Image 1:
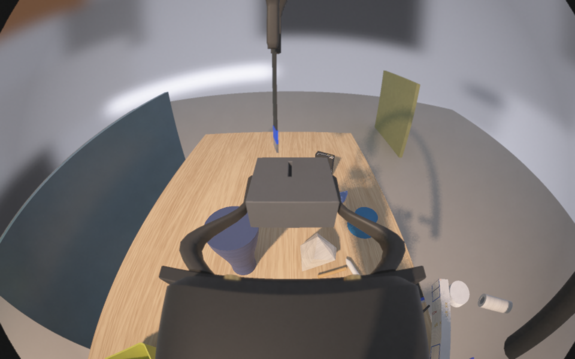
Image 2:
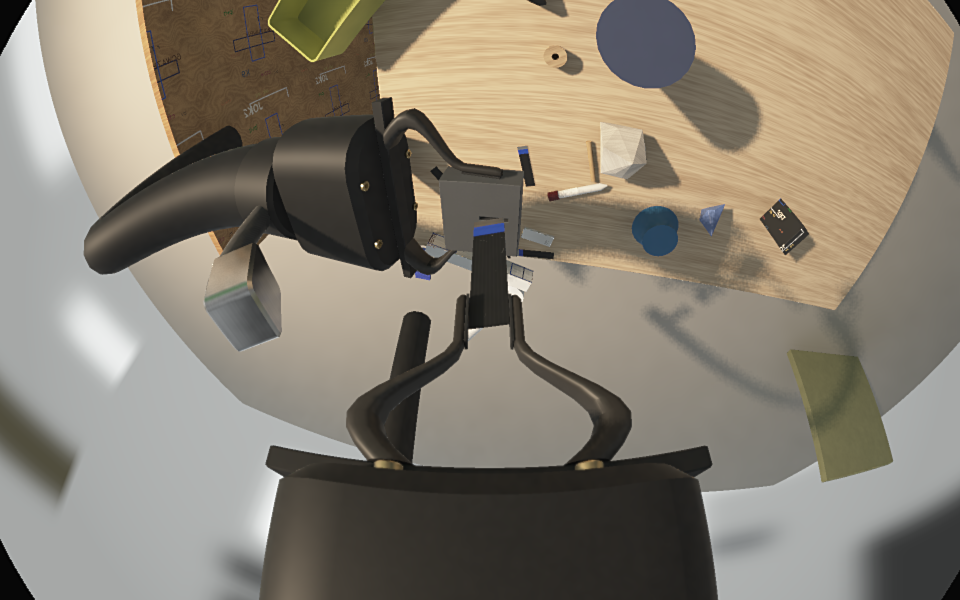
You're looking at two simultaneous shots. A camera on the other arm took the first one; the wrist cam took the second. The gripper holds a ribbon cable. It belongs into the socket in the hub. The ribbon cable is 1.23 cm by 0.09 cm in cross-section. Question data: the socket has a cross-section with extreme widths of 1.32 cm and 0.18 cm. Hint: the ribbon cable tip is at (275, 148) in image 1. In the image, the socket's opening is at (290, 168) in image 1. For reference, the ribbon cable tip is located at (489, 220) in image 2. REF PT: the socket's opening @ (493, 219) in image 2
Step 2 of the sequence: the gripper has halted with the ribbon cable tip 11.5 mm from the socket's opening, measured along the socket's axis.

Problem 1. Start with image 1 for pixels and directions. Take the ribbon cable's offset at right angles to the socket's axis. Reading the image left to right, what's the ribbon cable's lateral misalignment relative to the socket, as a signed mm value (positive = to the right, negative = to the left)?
-7 mm
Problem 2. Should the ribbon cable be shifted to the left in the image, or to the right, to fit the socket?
It should be shifted to the right.
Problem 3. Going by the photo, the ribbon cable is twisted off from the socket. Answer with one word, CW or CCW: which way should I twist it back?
CW
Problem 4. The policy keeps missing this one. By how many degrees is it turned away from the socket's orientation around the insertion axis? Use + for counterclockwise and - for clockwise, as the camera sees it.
11°
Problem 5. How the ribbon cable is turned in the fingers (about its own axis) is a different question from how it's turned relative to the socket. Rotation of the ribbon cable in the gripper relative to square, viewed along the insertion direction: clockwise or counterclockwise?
Counterclockwise
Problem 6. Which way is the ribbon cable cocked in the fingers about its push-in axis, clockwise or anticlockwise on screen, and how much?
anticlockwise, 11°
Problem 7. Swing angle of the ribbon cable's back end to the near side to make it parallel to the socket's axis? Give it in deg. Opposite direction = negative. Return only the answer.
+9
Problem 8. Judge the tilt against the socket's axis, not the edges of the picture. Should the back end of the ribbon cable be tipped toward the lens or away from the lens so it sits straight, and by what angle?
Toward the lens, 9°
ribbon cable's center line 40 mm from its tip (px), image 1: (274, 60)
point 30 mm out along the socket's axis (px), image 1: (289, 109)
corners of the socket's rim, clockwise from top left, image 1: (288, 161), (292, 161), (292, 176), (288, 176)
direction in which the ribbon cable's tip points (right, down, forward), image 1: [0.00, 0.89, 0.45]
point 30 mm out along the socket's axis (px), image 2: (481, 261)
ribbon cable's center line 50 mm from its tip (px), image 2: (489, 311)
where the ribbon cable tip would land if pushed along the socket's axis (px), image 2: (493, 207)
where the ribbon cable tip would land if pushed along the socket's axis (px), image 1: (276, 168)
